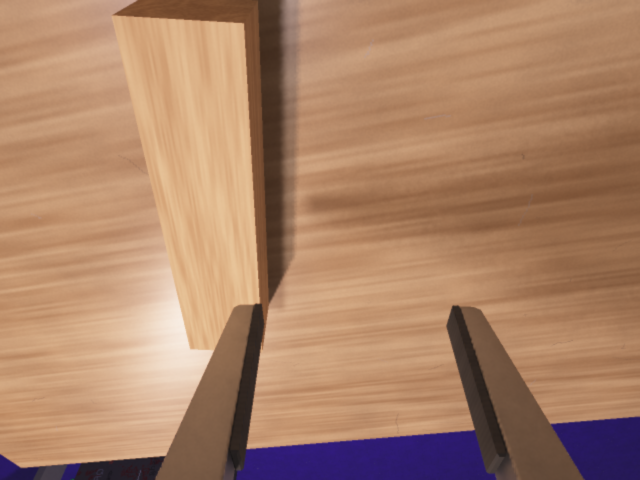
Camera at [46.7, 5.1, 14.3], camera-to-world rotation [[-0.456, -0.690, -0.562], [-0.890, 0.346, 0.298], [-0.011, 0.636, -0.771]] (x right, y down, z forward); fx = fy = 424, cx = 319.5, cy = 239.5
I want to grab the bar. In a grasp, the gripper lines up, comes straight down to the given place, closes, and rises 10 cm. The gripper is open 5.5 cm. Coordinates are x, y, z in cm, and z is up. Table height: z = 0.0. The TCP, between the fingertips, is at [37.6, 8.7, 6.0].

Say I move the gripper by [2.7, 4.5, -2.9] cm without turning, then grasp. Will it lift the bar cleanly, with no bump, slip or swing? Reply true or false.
false
